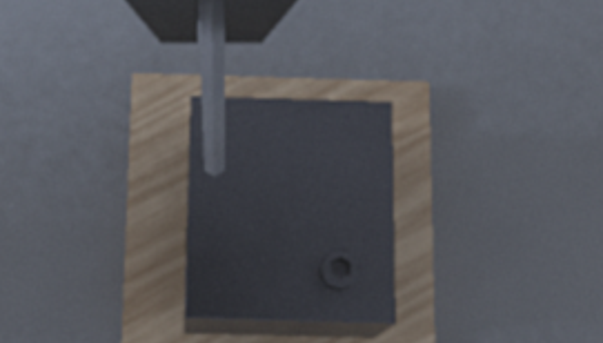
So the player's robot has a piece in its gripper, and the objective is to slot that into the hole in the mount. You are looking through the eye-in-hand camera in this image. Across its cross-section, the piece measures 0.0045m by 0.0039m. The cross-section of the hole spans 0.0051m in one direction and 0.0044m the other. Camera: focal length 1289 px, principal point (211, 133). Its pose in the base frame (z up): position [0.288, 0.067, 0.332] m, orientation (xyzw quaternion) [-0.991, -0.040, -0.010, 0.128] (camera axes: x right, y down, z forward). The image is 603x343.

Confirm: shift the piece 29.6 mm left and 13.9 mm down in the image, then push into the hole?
No. That move goes the wrong way. Swing the piece's tail end 2° right and 6° down in the image, pivoting on its tip. Shift the piece 29.6 mm right and 13.9 mm down in the image. Then push it straight in.

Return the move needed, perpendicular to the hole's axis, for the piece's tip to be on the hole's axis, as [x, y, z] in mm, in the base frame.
[30.6, -11.7, 0.0]

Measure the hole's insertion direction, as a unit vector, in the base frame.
[0.00, 0.00, -1.00]

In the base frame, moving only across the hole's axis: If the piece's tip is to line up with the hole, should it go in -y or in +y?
-y

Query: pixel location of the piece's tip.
(214, 165)

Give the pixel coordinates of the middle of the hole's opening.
(340, 267)

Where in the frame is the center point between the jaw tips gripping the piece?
(211, 14)

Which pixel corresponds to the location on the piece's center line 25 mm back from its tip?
(213, 119)

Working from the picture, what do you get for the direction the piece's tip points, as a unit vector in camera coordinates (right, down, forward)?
[0.01, 0.35, 0.94]

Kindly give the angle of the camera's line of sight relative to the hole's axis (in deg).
11

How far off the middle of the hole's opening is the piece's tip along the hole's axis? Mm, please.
Can't tell exactly from nearly end-on: roughly 23 to 53 mm. A look from the side would settle it.

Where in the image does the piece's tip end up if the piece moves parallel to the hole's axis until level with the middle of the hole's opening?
(208, 205)
